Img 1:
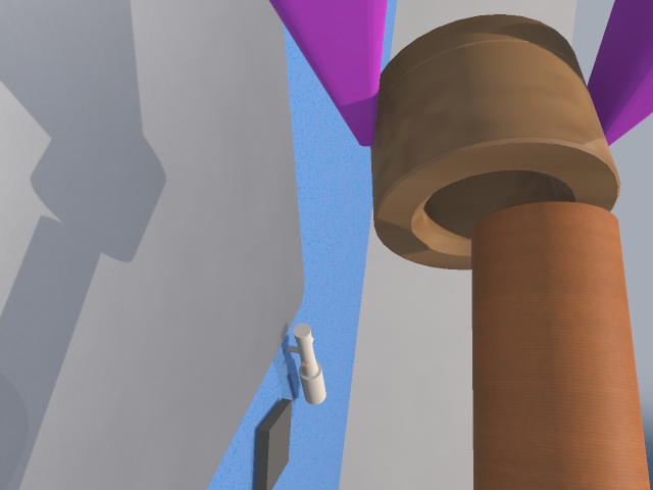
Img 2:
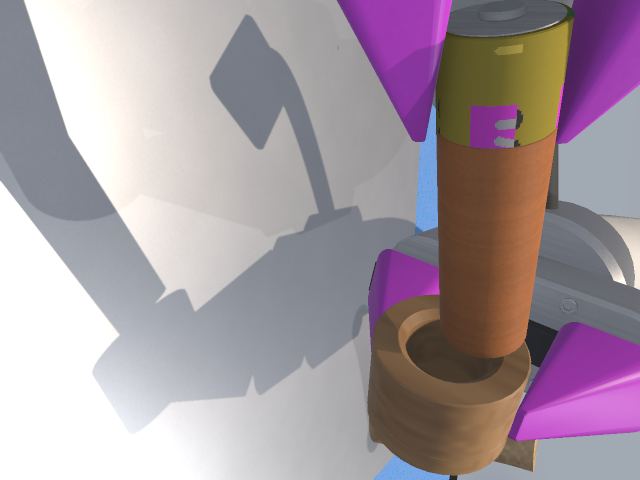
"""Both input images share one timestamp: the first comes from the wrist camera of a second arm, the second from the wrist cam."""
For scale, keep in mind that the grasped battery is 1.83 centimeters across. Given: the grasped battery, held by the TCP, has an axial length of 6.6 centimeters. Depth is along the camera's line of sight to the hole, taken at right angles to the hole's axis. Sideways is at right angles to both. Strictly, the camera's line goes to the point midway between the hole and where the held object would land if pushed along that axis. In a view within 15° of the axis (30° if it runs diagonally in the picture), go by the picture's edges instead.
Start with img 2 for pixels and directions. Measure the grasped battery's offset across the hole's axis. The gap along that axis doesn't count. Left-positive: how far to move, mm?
5.9 mm

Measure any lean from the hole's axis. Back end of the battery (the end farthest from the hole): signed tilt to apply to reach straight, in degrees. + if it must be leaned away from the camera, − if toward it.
9°

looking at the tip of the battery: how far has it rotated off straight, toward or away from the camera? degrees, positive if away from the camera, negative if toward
+9°

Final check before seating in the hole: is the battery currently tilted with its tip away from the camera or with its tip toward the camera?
It is tilted with its tip 9° away from the camera.

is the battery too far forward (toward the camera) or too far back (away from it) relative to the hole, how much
too far back, 3.3 mm

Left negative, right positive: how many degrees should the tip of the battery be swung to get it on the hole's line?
-7°

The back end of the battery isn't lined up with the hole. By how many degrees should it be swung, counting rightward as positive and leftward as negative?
+7°

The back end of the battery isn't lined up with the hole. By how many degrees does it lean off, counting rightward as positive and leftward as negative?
-7°
